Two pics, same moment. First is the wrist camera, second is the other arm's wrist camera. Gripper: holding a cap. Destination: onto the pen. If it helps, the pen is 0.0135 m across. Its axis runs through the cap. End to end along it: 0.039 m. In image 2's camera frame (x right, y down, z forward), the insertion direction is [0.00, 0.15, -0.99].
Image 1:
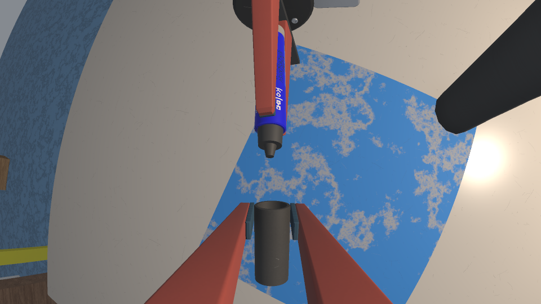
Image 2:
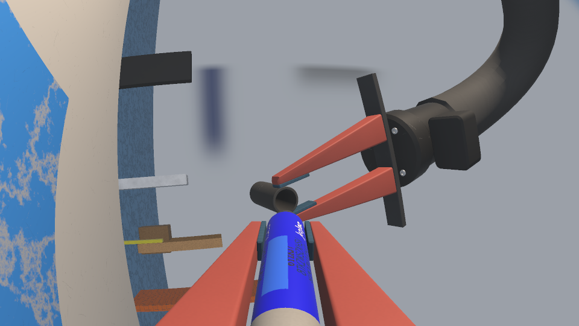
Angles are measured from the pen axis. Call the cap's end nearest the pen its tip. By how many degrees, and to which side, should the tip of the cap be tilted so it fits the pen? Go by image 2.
27° to the left
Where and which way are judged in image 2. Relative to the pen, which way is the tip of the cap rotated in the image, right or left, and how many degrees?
Right, 27 degrees
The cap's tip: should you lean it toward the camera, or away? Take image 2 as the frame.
away
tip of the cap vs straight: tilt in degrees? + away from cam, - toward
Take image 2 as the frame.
-7°
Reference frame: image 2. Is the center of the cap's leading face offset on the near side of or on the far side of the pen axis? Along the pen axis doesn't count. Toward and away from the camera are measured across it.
Near side
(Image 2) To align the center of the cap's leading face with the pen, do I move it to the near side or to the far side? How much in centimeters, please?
Far side, 0.2 cm
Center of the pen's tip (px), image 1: [269, 156]
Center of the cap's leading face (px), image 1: [272, 204]
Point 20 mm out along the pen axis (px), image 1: [269, 195]
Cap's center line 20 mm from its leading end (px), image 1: [271, 244]
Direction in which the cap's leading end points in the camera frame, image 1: [0.00, -1.00, -0.07]
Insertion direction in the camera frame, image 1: [0.02, -0.91, 0.41]
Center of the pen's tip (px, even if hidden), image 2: [285, 217]
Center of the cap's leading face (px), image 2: [286, 200]
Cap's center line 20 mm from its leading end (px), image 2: [271, 196]
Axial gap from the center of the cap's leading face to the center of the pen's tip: 2.5 cm
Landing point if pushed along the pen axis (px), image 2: [286, 214]
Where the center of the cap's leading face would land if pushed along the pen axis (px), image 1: [272, 156]
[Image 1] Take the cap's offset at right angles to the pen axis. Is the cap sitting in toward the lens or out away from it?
in
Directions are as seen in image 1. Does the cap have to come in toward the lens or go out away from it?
out
